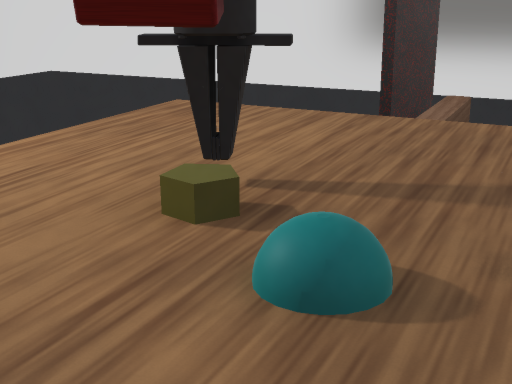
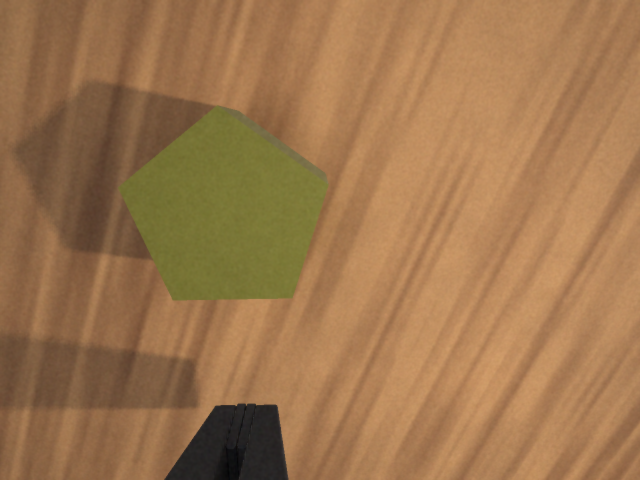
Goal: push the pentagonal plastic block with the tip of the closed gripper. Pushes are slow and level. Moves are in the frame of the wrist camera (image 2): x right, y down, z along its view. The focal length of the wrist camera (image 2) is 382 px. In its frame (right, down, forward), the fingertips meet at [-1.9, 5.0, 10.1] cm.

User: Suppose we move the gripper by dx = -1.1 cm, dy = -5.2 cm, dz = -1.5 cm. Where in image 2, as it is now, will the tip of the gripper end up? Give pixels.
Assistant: [187, 230]

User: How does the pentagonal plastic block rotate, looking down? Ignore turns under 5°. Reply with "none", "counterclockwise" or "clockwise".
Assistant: clockwise

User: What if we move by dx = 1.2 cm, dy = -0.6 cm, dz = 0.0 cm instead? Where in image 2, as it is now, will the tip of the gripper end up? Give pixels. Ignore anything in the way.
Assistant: [294, 405]
